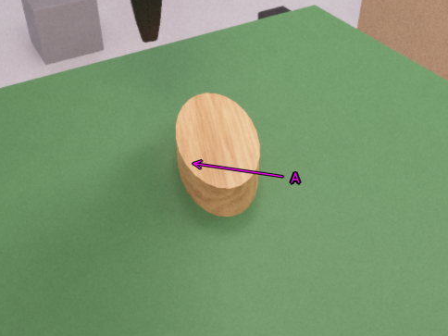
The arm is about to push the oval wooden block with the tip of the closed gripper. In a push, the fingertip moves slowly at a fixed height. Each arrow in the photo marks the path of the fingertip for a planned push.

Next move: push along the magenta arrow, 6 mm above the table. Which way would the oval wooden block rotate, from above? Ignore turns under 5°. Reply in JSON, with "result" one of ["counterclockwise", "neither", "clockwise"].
{"result": "clockwise"}
